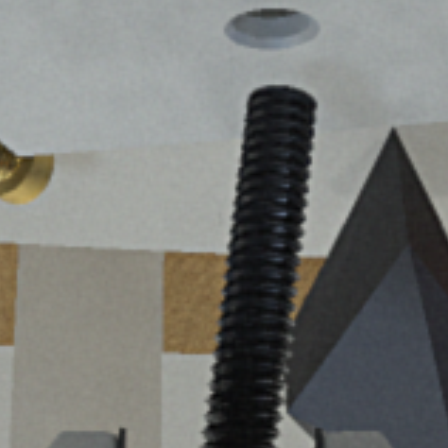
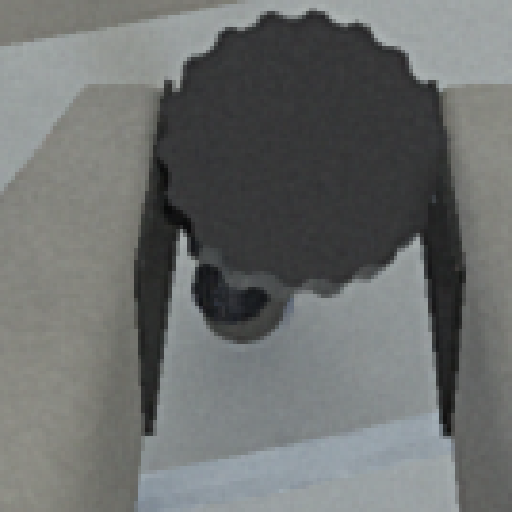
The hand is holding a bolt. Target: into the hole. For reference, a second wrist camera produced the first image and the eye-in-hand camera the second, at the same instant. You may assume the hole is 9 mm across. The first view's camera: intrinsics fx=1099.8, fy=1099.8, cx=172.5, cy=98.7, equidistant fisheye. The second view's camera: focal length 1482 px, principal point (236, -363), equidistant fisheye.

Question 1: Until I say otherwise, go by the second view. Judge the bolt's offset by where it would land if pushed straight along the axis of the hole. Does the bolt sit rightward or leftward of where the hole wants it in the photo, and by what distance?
Leftward, 1.0 mm
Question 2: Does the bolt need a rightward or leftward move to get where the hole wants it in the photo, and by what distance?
Rightward, 1.0 mm
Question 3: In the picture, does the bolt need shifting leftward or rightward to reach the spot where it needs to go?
It needs shifting rightward.
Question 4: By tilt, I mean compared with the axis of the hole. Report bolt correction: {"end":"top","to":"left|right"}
{"end":"top","to":"left"}
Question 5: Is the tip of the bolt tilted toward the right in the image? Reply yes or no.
no
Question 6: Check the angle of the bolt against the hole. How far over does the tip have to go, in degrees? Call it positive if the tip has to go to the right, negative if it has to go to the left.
+7°
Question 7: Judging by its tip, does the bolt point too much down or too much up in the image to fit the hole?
up
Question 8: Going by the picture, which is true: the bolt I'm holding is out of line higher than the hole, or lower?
lower
